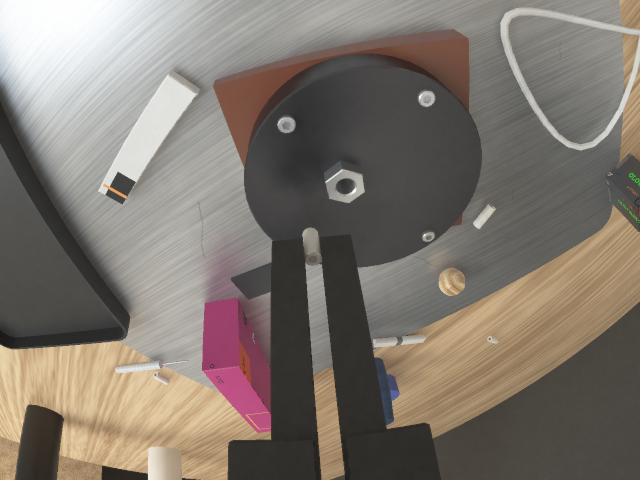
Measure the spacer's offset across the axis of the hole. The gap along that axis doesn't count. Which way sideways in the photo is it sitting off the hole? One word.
left
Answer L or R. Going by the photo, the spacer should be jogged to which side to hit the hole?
R
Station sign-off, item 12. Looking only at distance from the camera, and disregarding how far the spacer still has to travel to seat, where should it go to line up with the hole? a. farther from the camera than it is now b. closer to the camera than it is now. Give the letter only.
b
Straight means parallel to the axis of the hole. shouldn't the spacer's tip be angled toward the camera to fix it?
yes
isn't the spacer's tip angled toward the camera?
no
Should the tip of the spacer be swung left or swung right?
It should be swung right.
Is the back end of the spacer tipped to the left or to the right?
right
